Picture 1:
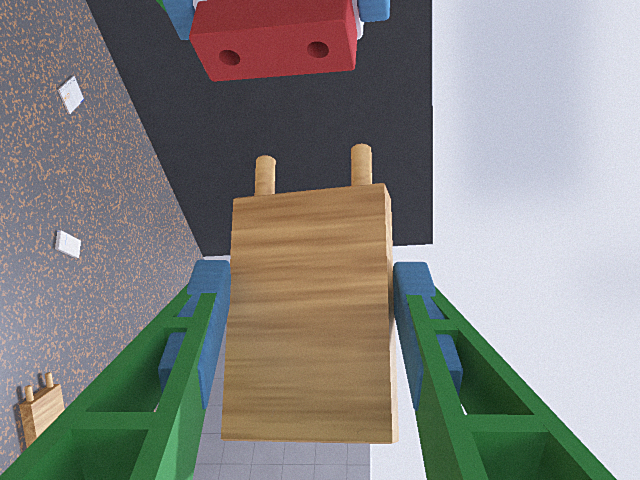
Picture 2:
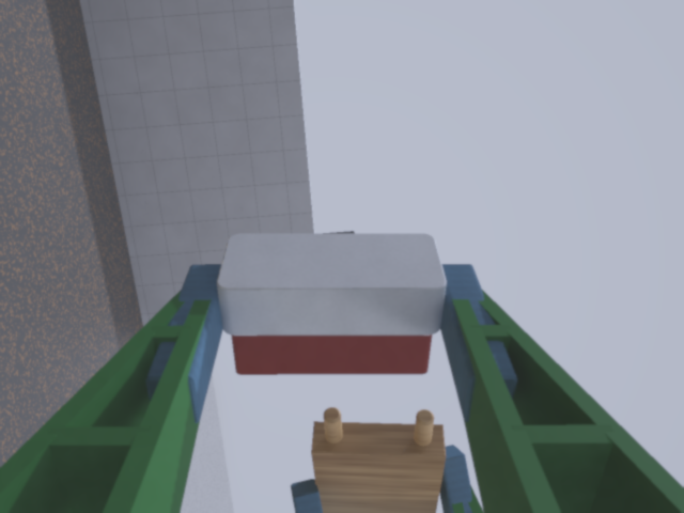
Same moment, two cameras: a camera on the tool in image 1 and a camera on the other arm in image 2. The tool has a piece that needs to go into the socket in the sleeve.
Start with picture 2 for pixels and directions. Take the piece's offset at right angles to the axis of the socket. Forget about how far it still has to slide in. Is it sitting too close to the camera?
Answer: No
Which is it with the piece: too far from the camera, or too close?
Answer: Too far from the camera, 6.5 mm.
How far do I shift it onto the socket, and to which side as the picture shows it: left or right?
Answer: 12.6 mm to the left
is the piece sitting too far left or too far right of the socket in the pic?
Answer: too far right
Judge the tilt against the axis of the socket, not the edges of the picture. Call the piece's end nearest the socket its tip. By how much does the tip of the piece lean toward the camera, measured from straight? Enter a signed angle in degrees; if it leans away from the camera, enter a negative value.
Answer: 10°
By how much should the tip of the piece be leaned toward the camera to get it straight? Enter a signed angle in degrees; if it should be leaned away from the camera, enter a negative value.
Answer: -10°
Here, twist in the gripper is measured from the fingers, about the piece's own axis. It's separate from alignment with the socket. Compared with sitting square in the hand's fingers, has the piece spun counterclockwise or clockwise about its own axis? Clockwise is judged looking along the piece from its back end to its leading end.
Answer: counterclockwise
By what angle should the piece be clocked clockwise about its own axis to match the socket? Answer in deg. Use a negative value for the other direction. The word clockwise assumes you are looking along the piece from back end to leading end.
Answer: 4
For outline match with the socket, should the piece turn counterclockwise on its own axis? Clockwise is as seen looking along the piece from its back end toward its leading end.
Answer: no
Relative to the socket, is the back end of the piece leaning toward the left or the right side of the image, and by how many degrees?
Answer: Toward the right side, 2 degrees
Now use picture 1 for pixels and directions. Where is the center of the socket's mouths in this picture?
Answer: (272, 53)
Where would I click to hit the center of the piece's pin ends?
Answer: (312, 153)
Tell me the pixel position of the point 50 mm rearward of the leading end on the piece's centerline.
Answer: (310, 346)
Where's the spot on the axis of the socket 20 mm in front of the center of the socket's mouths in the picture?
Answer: (263, 110)
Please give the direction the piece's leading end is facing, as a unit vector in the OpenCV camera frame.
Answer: [0.01, -0.96, 0.29]
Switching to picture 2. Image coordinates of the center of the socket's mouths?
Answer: (331, 348)
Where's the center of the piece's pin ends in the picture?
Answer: (378, 414)
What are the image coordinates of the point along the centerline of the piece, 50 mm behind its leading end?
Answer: (377, 494)
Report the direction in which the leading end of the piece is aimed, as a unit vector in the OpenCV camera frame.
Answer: [-0.04, -0.72, -0.70]
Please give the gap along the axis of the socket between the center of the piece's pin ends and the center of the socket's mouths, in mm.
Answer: 30.5 mm
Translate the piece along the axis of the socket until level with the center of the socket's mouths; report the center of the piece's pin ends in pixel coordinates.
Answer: (383, 332)
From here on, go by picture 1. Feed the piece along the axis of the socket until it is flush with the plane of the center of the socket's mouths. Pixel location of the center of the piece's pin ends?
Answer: (321, 65)
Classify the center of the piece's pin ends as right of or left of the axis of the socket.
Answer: right
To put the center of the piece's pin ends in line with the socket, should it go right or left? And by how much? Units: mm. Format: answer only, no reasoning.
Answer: left, 14.1 mm
